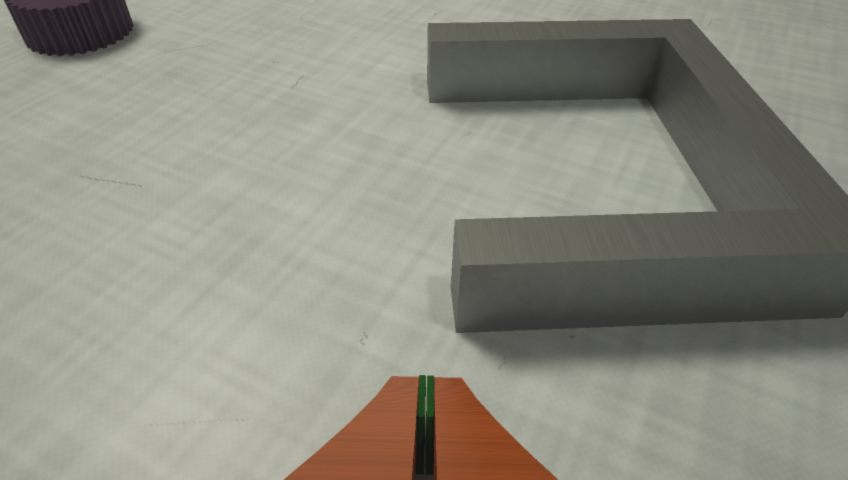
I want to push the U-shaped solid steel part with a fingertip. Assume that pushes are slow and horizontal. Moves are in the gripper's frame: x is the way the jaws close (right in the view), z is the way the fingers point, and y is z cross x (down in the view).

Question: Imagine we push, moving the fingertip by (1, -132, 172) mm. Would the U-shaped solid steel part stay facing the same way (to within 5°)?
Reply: No

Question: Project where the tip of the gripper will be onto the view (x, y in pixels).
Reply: (436, 23)

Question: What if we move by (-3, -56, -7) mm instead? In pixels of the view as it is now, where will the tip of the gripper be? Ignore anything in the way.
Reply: (416, 174)
